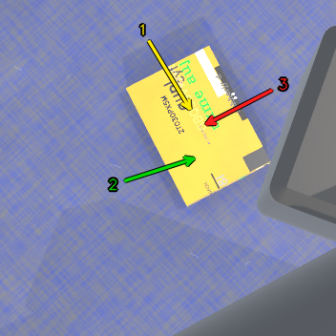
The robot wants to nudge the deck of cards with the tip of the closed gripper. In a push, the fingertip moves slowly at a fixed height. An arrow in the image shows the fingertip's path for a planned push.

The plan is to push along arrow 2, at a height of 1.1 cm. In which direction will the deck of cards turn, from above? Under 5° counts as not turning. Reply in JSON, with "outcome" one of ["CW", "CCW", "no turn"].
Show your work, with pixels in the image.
The push goes from [125, 180] to [193, 158].
In the image, it goes mostly right.
The center of mass is at [198, 126].
The push's line passes below the center of mass.
Pushing right, below the center of mass, turns it counterclockwise.
Answer: {"outcome": "CCW"}
